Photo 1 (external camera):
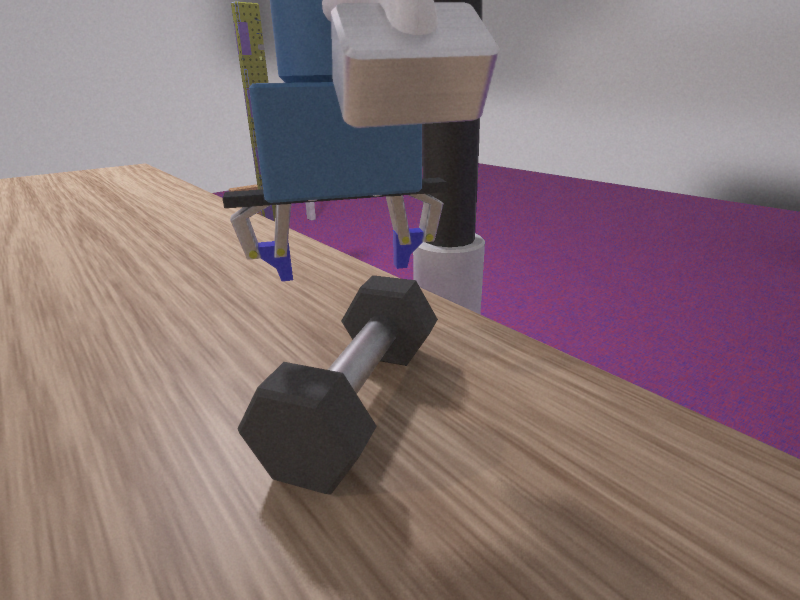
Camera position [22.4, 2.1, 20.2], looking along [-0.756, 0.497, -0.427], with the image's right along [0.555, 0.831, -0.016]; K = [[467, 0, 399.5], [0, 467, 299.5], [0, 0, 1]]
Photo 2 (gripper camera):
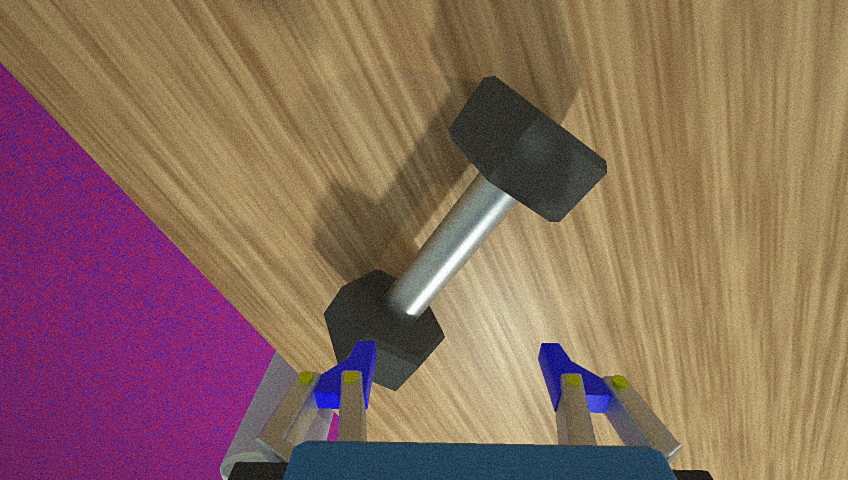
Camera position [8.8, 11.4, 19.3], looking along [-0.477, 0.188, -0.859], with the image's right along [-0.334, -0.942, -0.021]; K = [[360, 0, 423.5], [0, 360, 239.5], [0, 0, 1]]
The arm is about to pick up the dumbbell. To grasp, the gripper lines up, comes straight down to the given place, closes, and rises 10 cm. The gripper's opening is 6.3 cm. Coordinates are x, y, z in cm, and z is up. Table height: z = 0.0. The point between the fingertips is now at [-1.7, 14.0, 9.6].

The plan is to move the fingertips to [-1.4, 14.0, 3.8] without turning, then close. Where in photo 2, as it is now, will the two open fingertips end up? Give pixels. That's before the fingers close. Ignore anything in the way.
[387, 259] and [508, 260]

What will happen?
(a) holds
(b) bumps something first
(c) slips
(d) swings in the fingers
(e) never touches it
c

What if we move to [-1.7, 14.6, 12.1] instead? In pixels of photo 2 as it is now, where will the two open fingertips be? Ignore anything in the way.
[347, 413] and [539, 416]

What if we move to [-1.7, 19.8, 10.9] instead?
[230, 410] and [393, 412]

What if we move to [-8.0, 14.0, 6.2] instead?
[429, 377] and [544, 379]

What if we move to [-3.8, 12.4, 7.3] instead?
[432, 332] and [569, 334]
